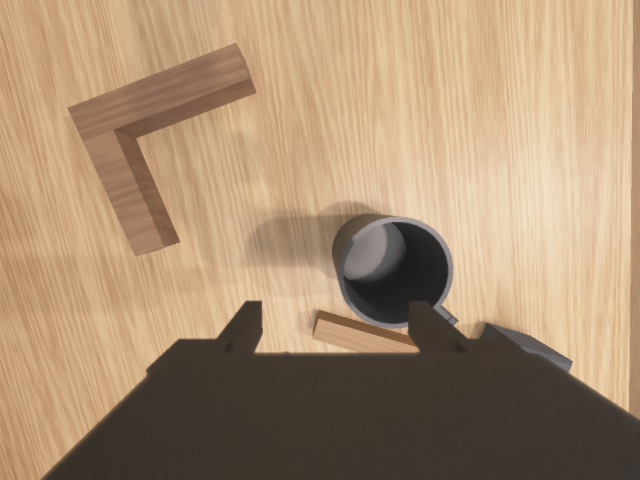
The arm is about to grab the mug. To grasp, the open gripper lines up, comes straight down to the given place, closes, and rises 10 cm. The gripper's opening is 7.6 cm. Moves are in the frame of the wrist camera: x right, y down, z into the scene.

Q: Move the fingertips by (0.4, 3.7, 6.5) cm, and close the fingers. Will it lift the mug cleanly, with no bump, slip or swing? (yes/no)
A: no
